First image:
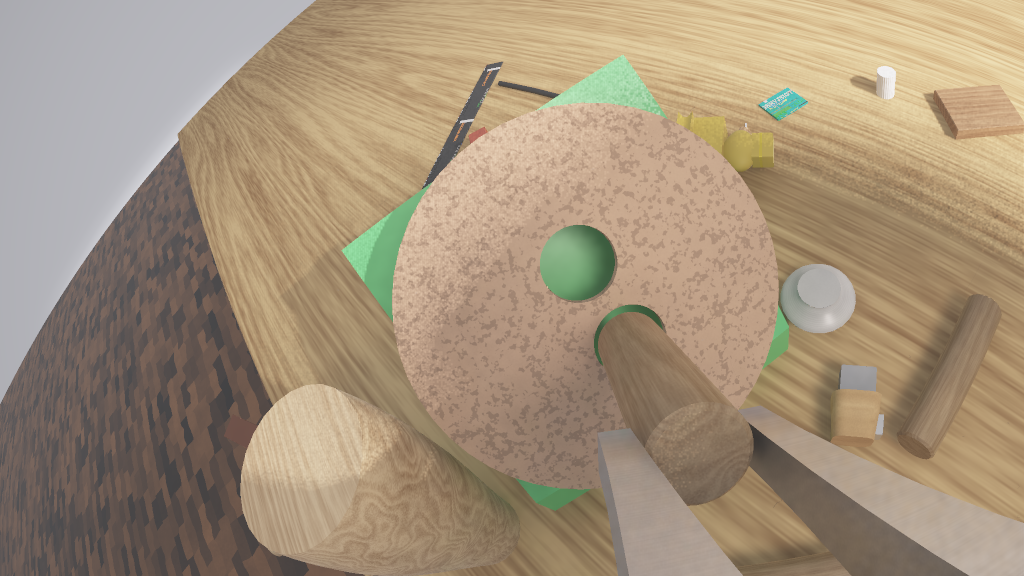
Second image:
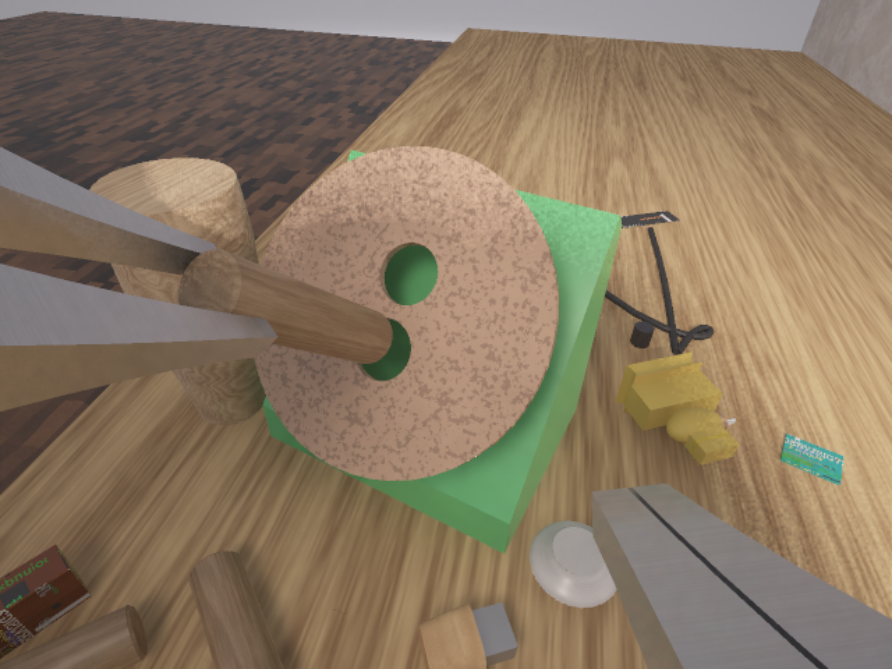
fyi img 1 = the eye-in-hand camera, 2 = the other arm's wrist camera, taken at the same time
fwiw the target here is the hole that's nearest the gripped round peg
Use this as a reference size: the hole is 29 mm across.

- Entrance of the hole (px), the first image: (631, 341)
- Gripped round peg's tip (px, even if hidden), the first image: (629, 343)
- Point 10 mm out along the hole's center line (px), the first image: (637, 348)
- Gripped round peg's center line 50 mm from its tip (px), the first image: (659, 390)
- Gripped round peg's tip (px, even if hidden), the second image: (370, 337)
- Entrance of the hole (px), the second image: (381, 349)
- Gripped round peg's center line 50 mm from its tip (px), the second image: (297, 315)
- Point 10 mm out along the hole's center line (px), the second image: (371, 347)
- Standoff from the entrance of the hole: 11.7 mm
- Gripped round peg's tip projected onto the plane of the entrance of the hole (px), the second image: (382, 339)
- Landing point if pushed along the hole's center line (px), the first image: (622, 335)
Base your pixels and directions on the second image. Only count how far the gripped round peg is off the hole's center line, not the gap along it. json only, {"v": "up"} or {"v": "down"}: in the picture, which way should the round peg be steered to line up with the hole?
{"v": "down"}
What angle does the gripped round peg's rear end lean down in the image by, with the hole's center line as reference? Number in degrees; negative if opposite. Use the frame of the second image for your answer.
-3.1
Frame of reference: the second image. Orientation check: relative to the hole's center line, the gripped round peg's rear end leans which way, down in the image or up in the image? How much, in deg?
Up, 3.1°
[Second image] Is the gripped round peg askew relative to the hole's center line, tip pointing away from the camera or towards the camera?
Towards
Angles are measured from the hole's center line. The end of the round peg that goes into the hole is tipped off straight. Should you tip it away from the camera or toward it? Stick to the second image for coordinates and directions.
away
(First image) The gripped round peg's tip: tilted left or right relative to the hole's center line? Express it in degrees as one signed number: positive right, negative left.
4.3
